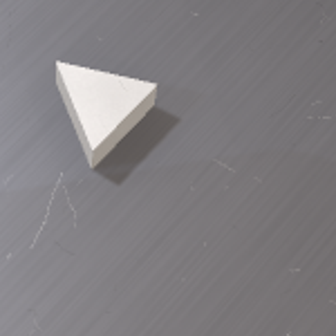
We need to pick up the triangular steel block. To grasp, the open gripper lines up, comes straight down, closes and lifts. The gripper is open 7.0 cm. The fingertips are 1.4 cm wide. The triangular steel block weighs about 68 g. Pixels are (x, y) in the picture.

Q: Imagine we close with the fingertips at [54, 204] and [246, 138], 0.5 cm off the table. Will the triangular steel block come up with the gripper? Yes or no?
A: No
